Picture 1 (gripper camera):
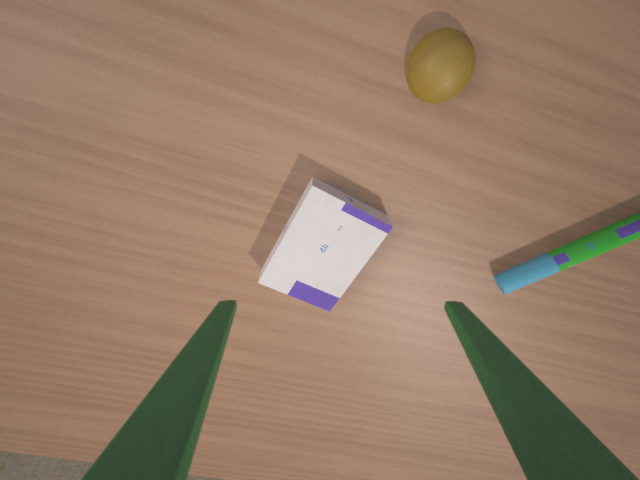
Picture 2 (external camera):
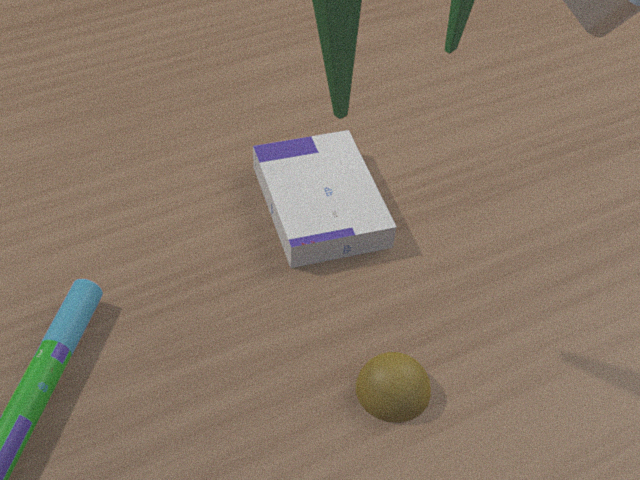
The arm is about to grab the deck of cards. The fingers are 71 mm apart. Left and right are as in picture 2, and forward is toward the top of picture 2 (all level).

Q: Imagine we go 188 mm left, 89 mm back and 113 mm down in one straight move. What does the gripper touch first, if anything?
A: The marker
